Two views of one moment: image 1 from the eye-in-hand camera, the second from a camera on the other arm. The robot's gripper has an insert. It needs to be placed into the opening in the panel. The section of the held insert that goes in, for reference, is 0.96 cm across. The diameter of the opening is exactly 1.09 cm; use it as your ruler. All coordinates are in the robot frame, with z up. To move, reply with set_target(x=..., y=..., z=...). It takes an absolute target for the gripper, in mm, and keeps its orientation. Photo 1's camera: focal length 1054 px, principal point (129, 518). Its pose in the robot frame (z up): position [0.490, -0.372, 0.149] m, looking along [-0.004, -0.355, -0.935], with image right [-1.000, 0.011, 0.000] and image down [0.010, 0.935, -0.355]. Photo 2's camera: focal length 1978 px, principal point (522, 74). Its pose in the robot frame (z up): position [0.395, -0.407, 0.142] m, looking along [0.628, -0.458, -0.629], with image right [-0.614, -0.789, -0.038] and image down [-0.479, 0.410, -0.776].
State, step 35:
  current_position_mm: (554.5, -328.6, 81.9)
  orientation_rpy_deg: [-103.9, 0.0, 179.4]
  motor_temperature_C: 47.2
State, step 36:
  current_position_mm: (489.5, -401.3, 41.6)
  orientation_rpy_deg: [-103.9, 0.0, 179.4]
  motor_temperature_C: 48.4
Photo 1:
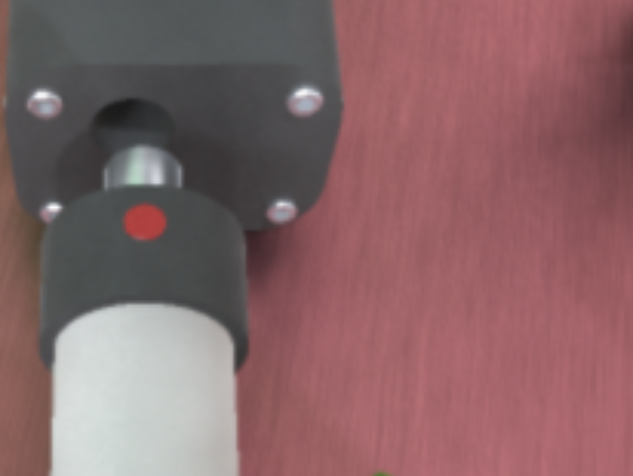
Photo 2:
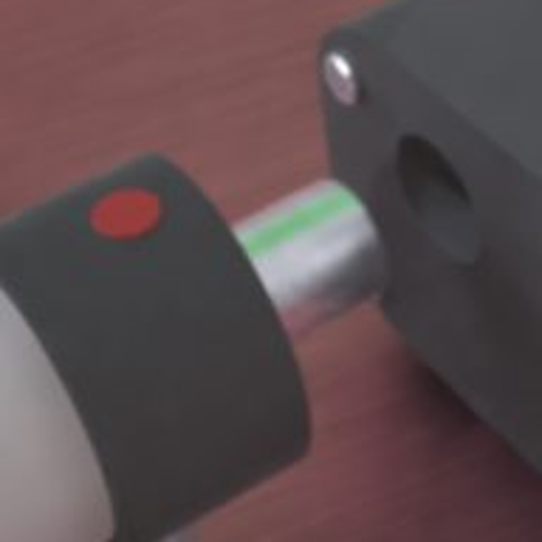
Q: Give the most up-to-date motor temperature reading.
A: 48.4 C
